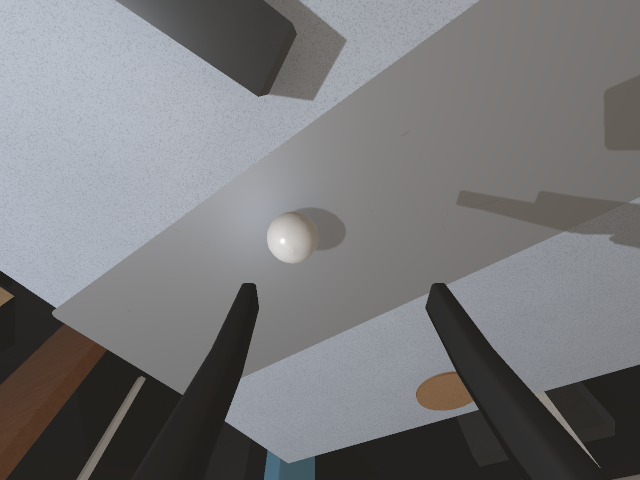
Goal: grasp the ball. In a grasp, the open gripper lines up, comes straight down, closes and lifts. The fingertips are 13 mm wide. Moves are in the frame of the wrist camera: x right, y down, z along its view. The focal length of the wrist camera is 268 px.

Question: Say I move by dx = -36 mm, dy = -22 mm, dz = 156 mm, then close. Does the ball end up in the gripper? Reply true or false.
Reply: true

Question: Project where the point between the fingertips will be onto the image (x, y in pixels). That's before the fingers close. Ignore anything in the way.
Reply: (290, 238)

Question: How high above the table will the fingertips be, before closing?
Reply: 25 mm
